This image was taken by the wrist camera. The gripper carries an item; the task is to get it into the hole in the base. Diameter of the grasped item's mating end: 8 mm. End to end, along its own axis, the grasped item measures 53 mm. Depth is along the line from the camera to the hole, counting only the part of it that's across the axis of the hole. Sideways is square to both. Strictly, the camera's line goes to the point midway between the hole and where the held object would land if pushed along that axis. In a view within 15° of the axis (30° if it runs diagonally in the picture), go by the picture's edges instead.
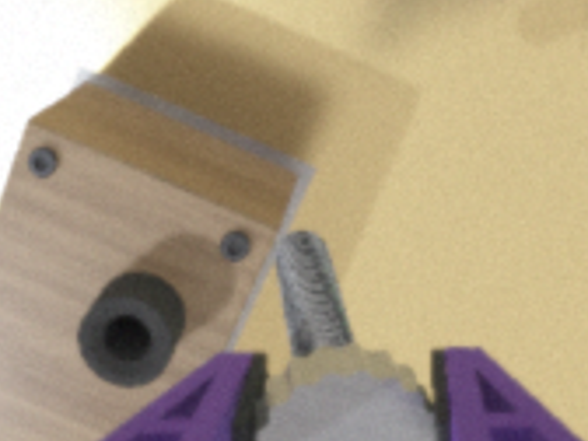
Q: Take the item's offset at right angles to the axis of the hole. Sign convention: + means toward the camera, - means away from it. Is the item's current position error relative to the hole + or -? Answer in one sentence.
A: The error is +.
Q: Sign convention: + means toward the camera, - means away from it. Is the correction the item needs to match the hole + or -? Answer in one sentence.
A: The correction is -.
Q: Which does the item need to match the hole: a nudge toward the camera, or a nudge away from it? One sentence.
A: It needs a nudge away from the camera.
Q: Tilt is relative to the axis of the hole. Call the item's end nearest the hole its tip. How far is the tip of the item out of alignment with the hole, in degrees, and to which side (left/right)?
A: 11 degrees, left
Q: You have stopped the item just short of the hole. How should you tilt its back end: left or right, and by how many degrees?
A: Left, 11°
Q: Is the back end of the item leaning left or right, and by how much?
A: Right, 11°
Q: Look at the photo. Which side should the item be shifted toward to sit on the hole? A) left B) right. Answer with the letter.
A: A
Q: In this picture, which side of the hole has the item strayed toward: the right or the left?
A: It has strayed toward the right.
